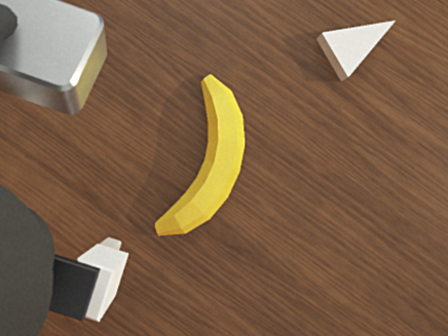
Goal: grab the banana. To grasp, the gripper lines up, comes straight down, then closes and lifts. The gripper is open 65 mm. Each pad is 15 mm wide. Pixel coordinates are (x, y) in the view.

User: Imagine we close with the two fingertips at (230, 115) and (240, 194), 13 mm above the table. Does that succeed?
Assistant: No
